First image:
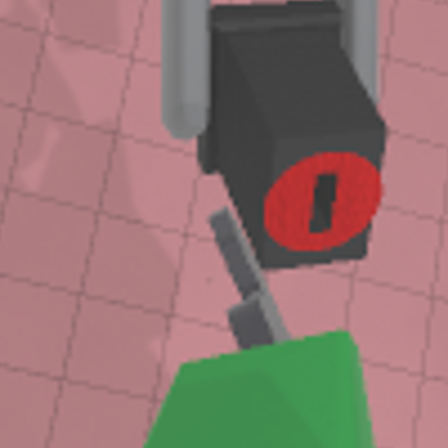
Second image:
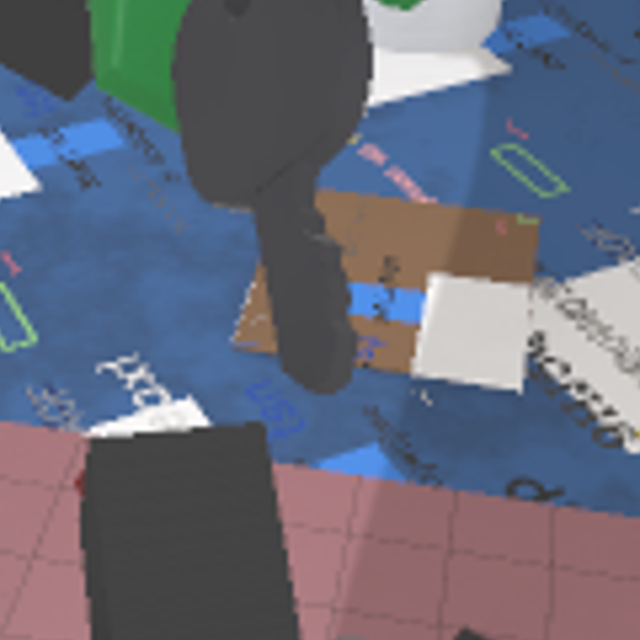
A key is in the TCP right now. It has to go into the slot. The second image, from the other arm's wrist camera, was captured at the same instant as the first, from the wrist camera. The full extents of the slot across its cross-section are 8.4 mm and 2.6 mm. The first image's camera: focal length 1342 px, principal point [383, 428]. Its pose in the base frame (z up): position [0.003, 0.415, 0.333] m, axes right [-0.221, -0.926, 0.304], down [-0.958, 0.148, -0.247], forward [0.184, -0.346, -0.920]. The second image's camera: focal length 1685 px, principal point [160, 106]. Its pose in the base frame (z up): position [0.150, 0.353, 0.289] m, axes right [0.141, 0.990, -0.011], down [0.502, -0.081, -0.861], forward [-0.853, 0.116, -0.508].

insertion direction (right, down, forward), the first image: [-0.34, -0.73, 0.59]
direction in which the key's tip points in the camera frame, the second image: [0.13, 0.85, -0.51]
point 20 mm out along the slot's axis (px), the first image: [384, 327]
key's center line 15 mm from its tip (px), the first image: [264, 316]
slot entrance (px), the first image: [323, 203]
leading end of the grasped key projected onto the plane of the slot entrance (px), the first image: [211, 191]
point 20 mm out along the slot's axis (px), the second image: [134, 238]
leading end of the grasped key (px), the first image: [222, 217]
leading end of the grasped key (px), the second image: [329, 388]
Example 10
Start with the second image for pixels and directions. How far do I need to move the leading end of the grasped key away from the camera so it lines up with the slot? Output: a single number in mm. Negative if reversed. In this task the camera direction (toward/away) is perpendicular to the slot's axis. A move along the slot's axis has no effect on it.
0.9
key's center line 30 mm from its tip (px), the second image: [264, 59]
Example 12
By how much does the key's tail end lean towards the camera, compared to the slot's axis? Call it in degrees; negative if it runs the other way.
0
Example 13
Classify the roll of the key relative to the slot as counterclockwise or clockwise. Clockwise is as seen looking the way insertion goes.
counterclockwise
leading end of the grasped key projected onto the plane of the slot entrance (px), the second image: [340, 441]
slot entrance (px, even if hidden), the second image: [166, 473]
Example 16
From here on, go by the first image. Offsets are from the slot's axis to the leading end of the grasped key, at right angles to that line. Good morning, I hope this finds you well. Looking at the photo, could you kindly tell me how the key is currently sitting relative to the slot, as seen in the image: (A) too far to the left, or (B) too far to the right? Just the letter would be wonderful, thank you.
A
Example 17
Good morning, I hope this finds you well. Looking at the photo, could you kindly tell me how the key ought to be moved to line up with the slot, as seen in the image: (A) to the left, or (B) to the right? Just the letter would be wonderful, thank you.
B
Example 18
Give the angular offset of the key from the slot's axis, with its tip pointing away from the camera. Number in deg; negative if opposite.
0
